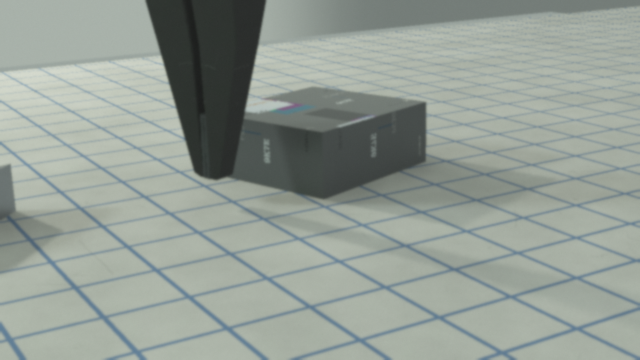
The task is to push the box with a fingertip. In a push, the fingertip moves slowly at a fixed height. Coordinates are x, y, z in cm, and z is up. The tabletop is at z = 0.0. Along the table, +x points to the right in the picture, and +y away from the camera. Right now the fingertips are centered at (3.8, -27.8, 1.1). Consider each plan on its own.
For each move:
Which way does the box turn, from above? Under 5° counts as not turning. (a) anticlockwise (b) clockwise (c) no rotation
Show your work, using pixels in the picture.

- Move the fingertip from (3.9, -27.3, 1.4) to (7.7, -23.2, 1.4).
Center of mass: (317, 137)
Path: (215, 168) to (305, 143)
The line of the push goes through the center of mass.
That leaves almost no lever to turn it.
Answer: c

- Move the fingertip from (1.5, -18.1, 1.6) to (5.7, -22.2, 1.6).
Center of mass: (317, 137)
Path: (187, 118) to (262, 134)
Looking along the push, its line passes 1.6 cm right of the center of mass.
Pushing on the right turns it counterclockwise.
Answer: a

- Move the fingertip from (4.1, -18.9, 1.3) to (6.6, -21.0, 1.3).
Center of mass: (317, 137)
Path: (235, 125) to (282, 134)
The line of the push goes through the center of mass.
That leaves almost no lever to turn it.
Answer: c
